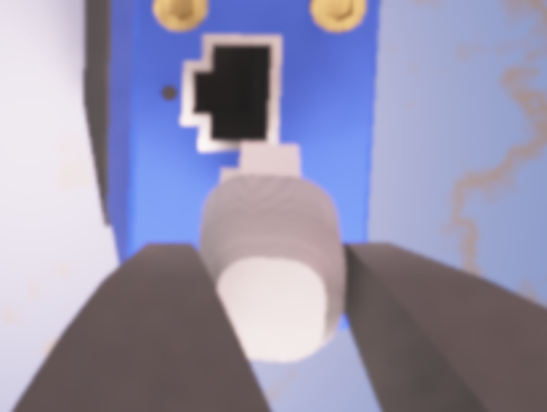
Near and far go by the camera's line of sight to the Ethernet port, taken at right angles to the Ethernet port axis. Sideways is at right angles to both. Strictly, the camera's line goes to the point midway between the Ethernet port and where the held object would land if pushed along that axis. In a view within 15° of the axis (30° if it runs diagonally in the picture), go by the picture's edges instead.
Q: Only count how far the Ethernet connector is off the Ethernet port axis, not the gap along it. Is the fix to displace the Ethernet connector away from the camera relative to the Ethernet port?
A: No
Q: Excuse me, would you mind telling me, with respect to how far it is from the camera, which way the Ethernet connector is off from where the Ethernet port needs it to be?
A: Too far from the camera
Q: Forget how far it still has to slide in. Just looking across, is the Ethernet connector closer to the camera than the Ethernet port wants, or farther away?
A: farther away
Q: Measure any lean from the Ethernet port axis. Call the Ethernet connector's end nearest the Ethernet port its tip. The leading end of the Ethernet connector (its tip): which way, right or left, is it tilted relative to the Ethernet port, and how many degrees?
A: Right, 9°
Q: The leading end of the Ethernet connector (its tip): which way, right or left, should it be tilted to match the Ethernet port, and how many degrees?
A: Left, 9°
